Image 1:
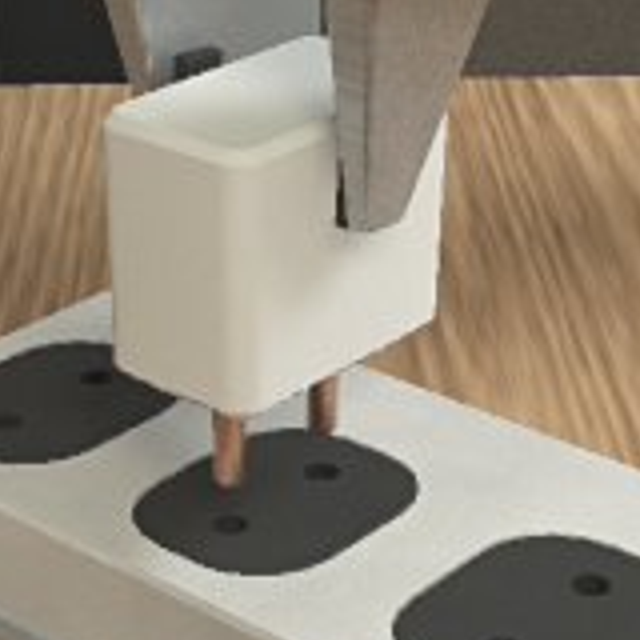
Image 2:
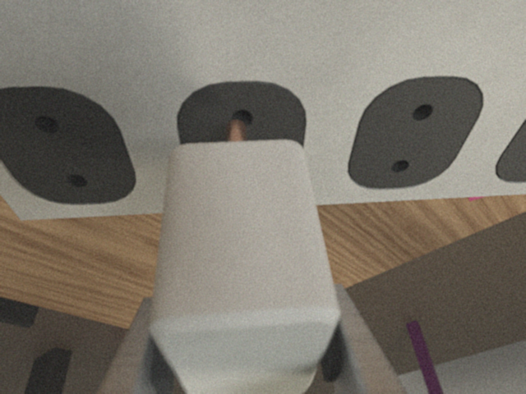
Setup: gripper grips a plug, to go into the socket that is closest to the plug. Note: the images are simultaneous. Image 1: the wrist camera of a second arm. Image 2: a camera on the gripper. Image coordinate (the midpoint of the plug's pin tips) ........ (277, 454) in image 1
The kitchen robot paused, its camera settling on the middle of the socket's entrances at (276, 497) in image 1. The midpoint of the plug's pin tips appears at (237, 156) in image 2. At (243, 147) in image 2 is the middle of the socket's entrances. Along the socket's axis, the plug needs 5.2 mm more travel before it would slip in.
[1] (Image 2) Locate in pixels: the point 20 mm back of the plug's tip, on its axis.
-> (240, 222)
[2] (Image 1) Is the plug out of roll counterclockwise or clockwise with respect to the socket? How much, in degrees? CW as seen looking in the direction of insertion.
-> 0°
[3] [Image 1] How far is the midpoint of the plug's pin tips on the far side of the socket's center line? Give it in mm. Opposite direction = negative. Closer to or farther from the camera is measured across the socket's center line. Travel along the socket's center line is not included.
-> 2.6
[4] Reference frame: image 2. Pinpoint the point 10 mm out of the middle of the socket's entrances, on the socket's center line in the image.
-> (245, 176)
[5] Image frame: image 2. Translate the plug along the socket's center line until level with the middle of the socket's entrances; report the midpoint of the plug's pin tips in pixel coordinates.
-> (236, 142)
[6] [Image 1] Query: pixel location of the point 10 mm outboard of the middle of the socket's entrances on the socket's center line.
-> (276, 432)
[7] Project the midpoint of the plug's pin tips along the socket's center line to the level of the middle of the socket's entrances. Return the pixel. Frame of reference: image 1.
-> (277, 488)
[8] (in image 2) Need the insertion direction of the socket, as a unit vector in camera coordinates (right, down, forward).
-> [-0.09, -0.76, 0.65]
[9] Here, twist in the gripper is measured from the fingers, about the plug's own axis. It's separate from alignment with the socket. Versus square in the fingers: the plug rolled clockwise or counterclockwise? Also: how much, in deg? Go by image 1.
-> 0°
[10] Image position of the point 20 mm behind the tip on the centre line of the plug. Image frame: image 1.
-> (277, 318)
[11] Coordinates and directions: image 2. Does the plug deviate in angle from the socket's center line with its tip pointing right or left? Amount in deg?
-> 0°
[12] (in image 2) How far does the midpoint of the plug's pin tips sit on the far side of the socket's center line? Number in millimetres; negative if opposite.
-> -2.0
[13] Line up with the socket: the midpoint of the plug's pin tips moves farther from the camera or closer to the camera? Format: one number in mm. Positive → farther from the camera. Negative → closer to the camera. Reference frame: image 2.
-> 2.0
